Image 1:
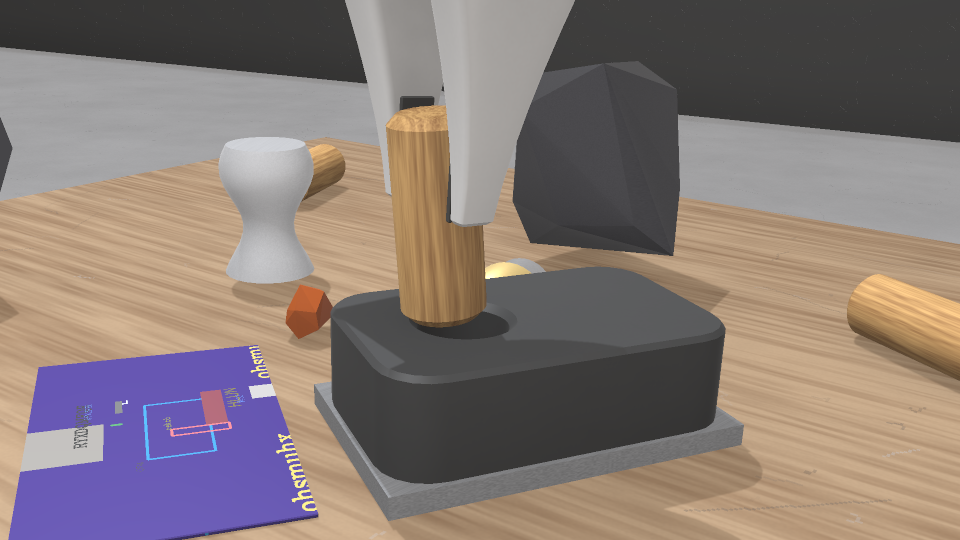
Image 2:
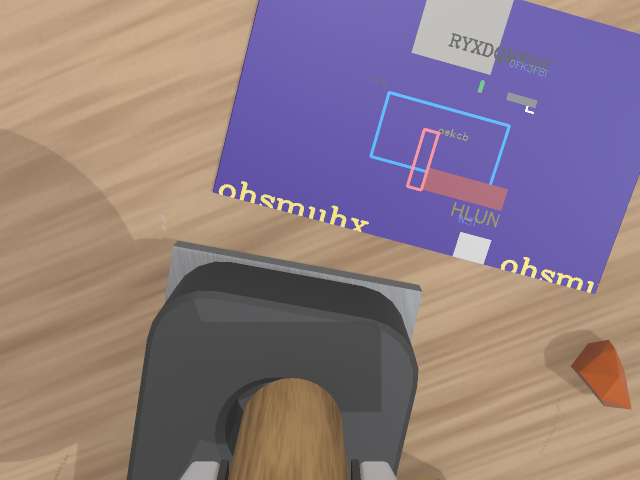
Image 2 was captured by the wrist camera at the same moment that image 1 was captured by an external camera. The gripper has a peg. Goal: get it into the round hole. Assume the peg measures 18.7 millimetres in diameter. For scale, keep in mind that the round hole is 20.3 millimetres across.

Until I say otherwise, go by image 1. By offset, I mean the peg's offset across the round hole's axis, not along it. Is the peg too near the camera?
No
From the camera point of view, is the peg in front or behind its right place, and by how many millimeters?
Behind, 0.6 mm
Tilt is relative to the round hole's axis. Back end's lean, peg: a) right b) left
b
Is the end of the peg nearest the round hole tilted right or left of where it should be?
right
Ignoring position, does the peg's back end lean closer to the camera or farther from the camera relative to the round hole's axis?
closer
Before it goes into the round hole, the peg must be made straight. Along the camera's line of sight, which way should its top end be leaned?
Away from the camera
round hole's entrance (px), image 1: [463, 318]
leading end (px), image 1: [444, 313]
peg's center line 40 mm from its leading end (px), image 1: [432, 132]
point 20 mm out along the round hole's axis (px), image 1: [465, 229]
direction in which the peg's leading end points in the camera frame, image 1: [0.05, 0.94, 0.34]
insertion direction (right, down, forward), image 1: [-0.03, 0.95, 0.31]
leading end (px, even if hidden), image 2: [292, 422]
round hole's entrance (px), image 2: [277, 435]
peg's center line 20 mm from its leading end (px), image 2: [289, 471]
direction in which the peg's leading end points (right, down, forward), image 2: [-0.02, -0.14, 0.99]
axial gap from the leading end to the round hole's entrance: 0.8 mm
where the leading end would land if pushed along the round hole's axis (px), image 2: [292, 420]
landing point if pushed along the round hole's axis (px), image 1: [444, 317]
